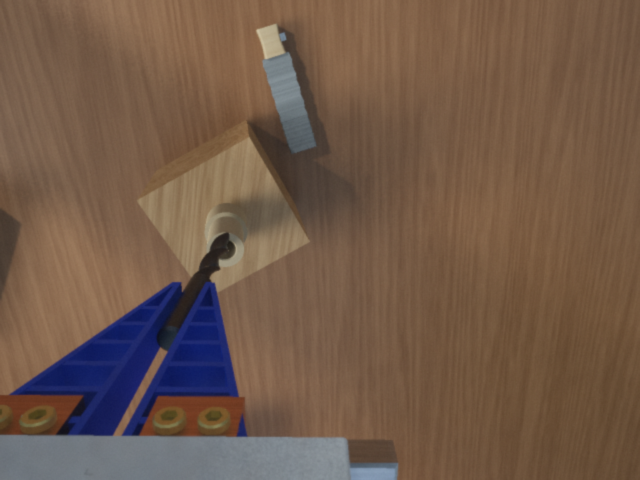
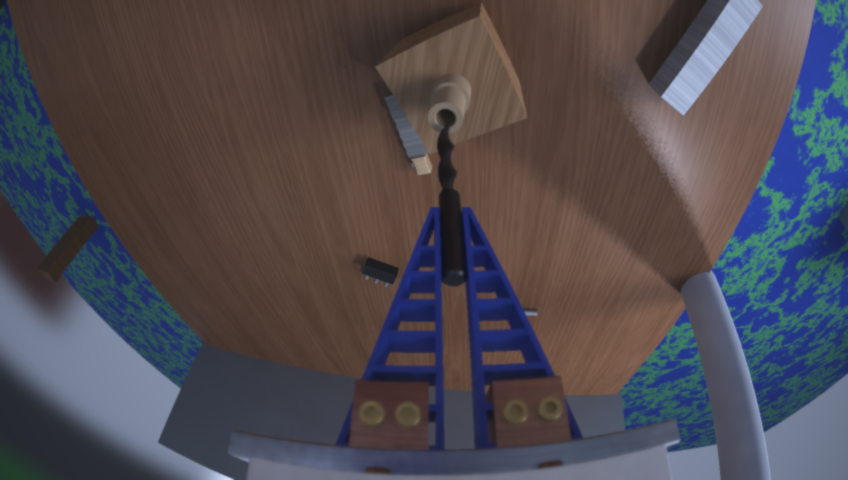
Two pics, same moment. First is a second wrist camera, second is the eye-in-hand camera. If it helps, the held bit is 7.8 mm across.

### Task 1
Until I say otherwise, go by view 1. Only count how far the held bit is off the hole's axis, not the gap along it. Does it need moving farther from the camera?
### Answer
Yes.

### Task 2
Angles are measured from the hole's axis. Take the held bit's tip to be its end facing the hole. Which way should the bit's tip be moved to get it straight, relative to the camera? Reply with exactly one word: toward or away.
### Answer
toward

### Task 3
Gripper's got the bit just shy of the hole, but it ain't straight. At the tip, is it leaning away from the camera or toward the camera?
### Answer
Away

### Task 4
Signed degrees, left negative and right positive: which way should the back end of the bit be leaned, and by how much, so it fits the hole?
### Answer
+8.5°
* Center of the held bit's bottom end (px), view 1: (224, 240)
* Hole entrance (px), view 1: (225, 249)
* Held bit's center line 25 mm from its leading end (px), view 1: (213, 260)
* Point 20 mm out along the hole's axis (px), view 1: (224, 268)
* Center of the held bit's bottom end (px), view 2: (444, 131)
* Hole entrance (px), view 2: (445, 118)
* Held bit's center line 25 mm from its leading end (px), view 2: (447, 161)
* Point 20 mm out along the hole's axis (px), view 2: (440, 138)
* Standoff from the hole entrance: 0.0024 m
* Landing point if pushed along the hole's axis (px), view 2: (445, 128)
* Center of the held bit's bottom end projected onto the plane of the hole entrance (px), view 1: (224, 238)
